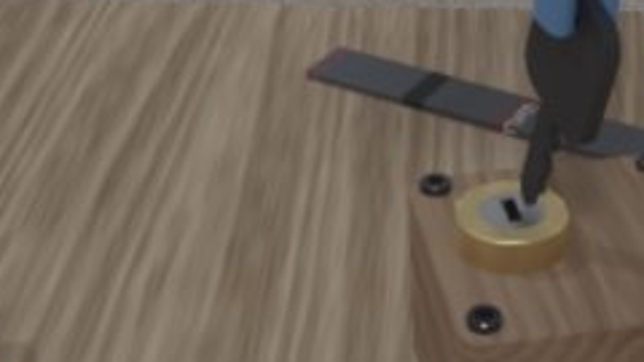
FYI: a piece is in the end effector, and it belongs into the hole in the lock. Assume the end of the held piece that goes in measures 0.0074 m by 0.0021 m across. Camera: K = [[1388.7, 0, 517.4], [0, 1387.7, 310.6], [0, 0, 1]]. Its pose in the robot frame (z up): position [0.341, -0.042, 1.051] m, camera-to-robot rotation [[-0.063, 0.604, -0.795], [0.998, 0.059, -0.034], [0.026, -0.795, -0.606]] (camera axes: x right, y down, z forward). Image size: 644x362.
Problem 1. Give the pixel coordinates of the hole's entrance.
(511, 210)
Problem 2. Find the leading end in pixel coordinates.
(528, 201)
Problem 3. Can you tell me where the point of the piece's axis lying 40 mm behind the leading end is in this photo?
(575, 37)
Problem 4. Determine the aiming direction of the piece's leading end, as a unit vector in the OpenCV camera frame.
[-0.20, 0.65, 0.73]
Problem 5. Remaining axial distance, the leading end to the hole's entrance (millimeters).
1.6 mm
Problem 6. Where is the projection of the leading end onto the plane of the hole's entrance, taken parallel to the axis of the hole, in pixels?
(528, 208)
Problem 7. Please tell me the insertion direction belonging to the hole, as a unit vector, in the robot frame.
[0.00, 0.00, -1.00]
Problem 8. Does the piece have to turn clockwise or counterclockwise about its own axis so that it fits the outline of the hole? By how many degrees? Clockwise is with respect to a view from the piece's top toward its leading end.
Unclear from this view: somewhere between 19 degrees clockwise and 11 degrees counterclockwise. A closer look or another angle would help.
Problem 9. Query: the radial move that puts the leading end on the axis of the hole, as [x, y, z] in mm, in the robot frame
[1.0, -3.2, 0.0]
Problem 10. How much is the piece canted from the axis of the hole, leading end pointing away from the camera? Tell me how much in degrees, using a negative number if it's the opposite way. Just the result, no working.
11
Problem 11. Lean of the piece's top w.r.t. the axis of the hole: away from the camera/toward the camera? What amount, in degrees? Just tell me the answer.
toward, 11 degrees
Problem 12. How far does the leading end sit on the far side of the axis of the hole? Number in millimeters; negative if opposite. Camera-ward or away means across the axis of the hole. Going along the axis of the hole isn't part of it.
0.9
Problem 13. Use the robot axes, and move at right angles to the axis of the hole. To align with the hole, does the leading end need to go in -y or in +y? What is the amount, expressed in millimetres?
-y, 3.2 mm
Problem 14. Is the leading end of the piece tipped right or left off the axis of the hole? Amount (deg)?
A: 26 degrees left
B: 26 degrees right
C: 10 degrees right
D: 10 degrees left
D
